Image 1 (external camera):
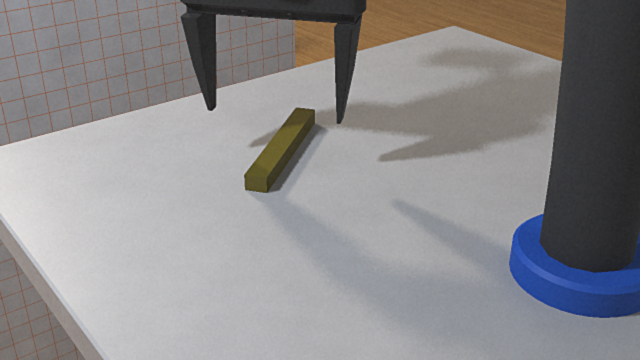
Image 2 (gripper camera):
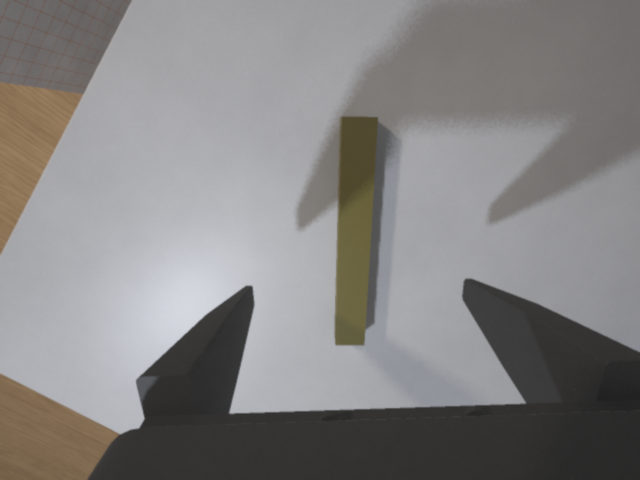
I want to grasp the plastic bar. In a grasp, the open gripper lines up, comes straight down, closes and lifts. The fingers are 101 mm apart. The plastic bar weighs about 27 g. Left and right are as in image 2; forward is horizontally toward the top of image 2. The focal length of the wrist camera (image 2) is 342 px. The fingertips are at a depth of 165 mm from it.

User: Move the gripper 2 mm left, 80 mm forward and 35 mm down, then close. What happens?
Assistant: It's held firmly, and lifts cleanly.

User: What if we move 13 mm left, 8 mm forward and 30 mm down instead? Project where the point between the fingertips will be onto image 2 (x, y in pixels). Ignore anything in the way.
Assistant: (329, 254)

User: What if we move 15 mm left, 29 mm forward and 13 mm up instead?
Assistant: (328, 242)
